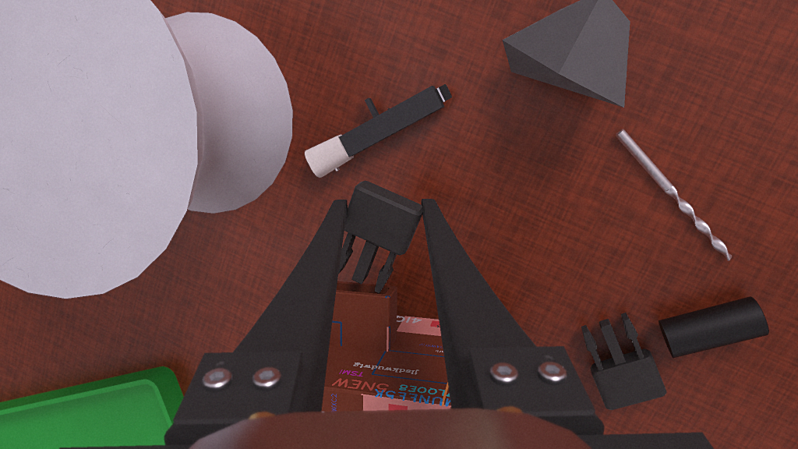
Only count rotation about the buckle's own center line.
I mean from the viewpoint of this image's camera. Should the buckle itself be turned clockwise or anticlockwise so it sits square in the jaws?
anticlockwise
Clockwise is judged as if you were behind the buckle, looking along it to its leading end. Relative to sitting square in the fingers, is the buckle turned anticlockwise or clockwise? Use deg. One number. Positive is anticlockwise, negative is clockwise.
-17
